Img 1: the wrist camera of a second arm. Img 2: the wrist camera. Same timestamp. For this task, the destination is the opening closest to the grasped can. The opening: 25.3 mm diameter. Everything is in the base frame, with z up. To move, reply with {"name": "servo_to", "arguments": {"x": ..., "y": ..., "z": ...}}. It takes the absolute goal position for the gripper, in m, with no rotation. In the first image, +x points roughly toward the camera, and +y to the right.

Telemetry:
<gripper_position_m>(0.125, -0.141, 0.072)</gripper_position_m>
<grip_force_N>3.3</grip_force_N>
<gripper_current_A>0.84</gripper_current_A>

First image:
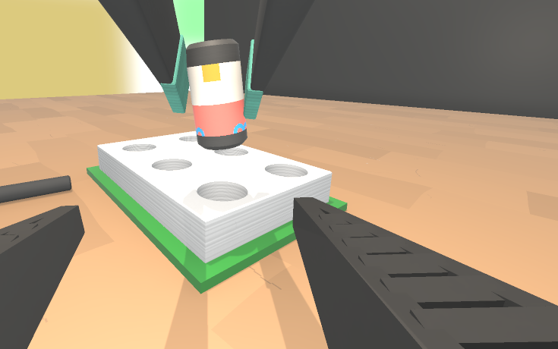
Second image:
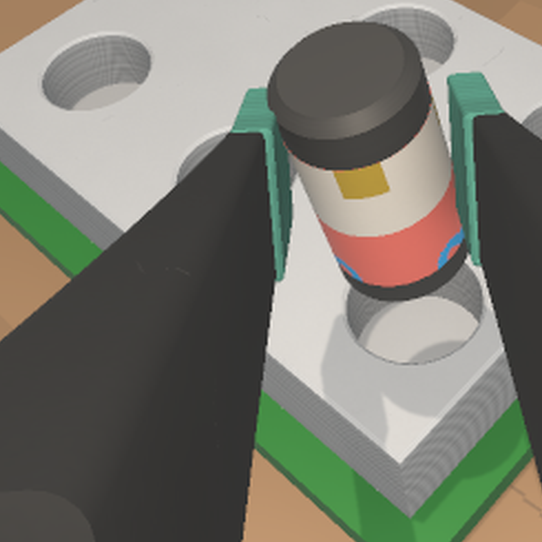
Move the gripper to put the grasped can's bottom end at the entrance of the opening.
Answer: {"name": "servo_to", "arguments": {"x": 0.117, "y": -0.142, "z": 0.046}}
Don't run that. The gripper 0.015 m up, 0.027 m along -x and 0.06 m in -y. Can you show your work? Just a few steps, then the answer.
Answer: Now at (0.125, -0.141, 0.072)
Move by (-0.027, -0.060, 0.015)
x: 0.125 - 0.027 = 0.098
y: -0.141 - 0.060 = -0.201
z: 0.072 + 0.015 = 0.087
Answer: {"name": "servo_to", "arguments": {"x": 0.098, "y": -0.201, "z": 0.087}}
